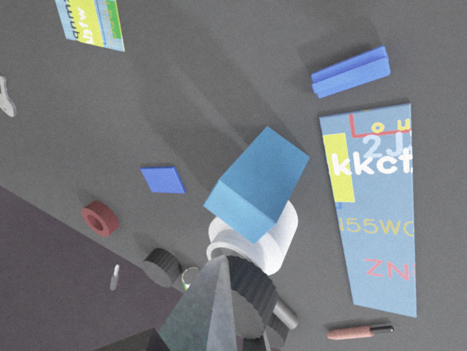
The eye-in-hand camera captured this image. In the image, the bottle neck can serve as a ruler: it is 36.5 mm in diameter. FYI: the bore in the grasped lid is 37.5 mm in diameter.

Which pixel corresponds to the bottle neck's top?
[232, 265]
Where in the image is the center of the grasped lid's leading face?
[244, 282]
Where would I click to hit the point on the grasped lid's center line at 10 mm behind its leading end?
[236, 296]
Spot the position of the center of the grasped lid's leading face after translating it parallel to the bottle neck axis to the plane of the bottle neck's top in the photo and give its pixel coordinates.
[246, 278]
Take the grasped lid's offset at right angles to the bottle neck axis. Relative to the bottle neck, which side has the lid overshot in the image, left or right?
Right
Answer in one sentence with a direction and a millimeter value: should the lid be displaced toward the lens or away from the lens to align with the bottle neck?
It should be displaced 4.0 mm toward the lens.
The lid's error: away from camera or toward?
Away from the camera.
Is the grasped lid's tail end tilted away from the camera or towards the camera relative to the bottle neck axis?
Towards
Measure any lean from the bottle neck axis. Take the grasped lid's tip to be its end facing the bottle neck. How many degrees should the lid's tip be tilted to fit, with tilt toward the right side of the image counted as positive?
-3°
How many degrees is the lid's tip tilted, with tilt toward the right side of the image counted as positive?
3°
